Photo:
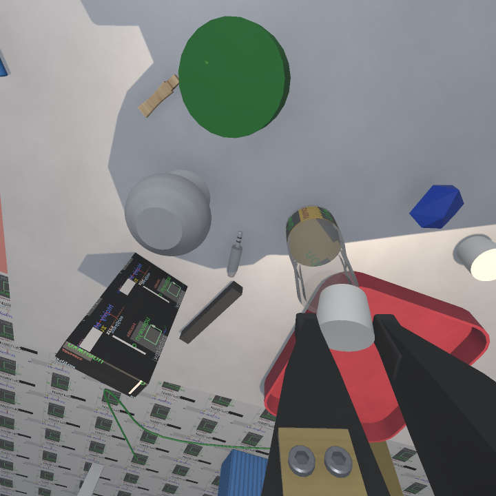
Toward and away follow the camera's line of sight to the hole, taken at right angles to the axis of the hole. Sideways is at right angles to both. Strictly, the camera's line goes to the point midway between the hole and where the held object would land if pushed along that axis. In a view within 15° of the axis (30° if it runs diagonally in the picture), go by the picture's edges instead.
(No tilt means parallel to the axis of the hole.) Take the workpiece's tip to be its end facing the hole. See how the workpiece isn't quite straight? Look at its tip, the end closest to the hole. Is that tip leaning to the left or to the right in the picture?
Right
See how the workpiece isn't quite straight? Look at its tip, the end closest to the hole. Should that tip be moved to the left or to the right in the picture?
Left
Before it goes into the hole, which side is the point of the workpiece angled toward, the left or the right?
It's angled toward the right.
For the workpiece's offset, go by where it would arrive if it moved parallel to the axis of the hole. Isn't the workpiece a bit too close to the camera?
No
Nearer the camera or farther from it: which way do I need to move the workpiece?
Nearer the camera.
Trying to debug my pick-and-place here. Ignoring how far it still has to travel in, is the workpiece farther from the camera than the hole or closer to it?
Farther
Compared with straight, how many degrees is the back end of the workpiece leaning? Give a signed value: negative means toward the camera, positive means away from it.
+12°
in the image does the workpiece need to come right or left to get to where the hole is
left
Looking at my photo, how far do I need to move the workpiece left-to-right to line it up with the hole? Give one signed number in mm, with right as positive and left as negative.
-6.4 mm
